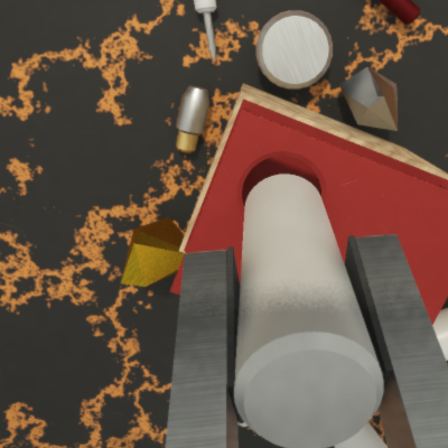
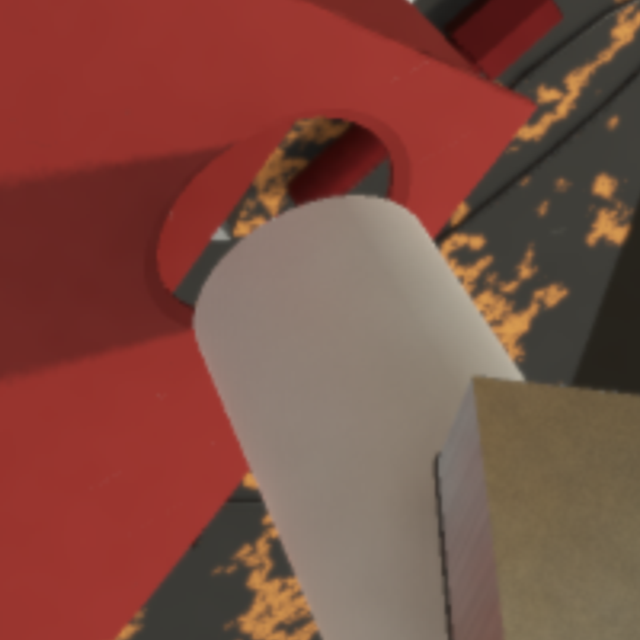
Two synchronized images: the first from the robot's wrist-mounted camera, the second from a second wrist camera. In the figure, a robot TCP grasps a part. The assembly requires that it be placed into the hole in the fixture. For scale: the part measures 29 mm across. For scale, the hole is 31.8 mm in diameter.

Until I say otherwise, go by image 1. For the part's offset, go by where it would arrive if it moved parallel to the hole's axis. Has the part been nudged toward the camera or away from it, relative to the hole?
Away from it

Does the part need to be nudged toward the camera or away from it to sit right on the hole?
Toward it

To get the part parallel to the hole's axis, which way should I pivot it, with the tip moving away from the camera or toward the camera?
Away

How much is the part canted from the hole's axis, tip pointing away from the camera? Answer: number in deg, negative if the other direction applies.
-6

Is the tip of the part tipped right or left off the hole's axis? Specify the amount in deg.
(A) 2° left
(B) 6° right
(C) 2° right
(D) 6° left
C

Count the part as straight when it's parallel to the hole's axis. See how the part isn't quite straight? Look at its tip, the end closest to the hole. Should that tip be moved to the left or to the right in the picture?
Left

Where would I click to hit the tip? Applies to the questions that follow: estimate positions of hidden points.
[283, 207]

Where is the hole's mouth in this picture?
[282, 195]

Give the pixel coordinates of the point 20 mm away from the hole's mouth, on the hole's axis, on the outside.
[286, 214]

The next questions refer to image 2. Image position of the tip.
[310, 281]

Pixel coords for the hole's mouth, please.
[285, 227]

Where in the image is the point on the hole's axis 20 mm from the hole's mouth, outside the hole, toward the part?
[363, 342]

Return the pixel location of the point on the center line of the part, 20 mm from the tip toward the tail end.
[379, 409]

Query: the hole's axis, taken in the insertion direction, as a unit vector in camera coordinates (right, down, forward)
[-0.52, -0.63, 0.58]

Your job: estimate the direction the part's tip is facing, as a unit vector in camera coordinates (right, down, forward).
[-0.44, -0.62, 0.65]

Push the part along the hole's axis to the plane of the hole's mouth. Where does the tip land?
[274, 228]

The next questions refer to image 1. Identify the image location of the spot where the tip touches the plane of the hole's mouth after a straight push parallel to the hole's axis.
[281, 198]

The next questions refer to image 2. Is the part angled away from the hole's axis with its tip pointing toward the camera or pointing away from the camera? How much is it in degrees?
Away, 4°

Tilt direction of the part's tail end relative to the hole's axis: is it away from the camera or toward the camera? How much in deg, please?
Toward, 4°
